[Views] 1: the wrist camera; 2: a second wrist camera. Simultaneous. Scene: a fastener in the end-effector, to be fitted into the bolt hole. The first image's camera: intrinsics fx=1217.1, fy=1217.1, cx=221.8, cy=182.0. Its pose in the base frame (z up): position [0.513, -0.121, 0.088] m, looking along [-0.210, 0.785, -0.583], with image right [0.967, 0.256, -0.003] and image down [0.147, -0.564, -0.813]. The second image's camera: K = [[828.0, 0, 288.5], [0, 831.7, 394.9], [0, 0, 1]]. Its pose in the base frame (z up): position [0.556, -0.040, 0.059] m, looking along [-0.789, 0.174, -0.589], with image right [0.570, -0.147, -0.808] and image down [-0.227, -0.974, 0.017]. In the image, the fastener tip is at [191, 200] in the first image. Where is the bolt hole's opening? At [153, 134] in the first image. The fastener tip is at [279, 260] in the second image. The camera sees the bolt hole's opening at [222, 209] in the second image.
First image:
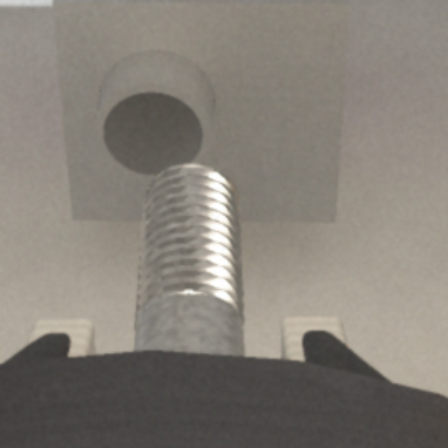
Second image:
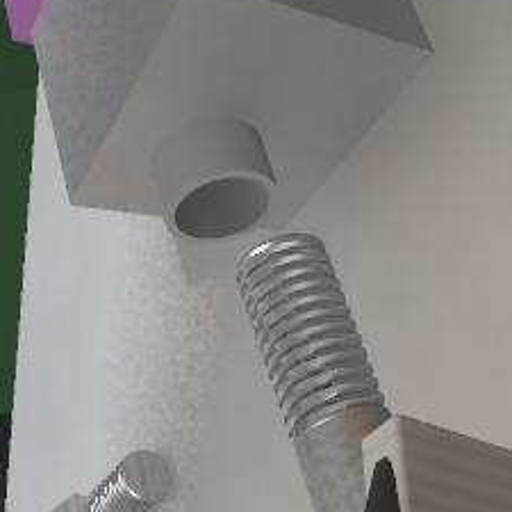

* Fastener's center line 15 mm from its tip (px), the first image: [190, 280]
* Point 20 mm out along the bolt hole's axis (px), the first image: [141, 229]
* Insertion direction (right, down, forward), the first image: [0.02, -0.58, 0.81]
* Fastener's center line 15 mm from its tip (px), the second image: [318, 366]
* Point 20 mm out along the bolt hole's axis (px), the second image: [263, 342]
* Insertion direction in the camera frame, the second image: [-0.28, -0.89, 0.36]
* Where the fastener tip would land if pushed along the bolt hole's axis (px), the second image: [255, 185]
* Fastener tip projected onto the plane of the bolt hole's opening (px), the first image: [195, 147]

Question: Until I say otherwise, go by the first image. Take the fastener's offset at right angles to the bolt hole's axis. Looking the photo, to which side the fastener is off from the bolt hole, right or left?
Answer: Right

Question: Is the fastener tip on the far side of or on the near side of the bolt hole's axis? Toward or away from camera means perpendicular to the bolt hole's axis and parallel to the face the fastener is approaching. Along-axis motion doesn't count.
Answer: Far side

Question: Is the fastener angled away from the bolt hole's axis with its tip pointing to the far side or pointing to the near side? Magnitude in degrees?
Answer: 1° to the near side

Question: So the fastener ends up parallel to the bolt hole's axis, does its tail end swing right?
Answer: No

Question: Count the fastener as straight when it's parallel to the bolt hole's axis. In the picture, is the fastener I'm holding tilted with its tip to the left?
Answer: Yes

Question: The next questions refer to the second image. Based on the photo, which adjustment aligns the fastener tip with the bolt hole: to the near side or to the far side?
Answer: Far side

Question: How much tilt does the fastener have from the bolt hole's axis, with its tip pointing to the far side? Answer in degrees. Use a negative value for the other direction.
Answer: +1

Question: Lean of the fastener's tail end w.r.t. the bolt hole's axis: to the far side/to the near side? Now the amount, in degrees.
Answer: 1° to the near side
